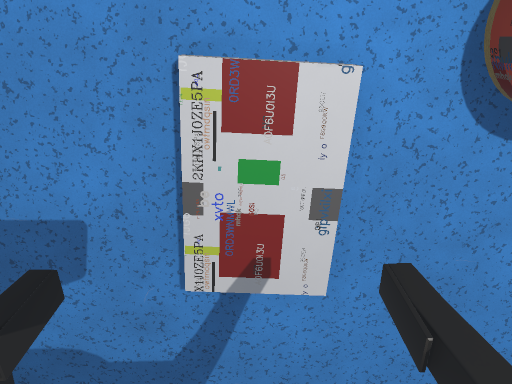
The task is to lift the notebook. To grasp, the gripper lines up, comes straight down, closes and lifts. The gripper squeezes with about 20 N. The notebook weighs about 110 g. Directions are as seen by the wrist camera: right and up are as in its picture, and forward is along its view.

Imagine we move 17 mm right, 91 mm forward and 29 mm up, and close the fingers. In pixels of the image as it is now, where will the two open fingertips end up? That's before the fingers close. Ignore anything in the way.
(179, 190) and (354, 187)

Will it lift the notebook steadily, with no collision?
Yes.
